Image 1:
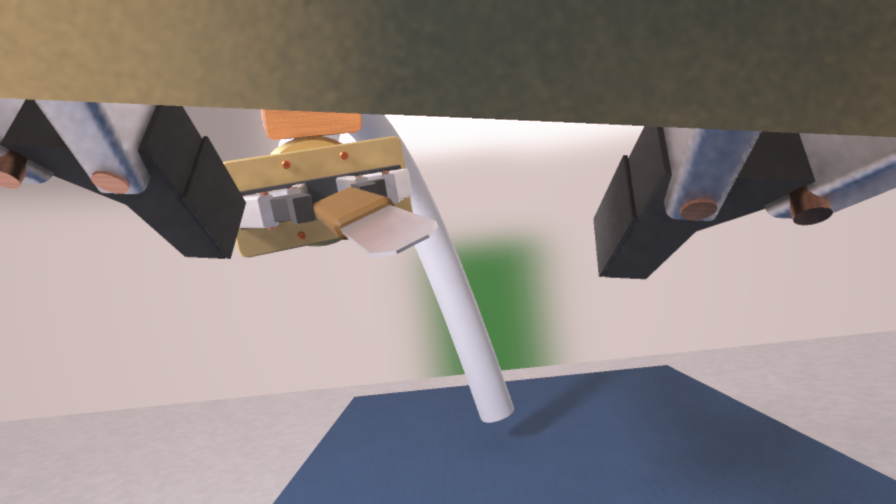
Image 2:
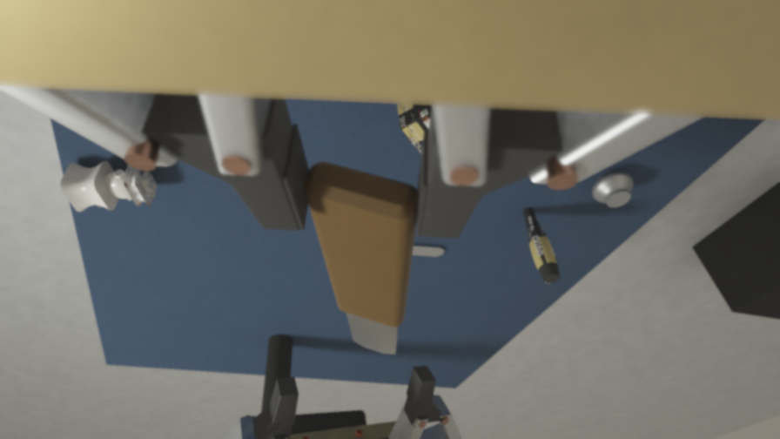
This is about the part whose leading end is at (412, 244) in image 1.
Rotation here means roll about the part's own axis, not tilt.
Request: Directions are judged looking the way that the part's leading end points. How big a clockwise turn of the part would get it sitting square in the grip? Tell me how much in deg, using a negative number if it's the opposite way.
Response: -14.6
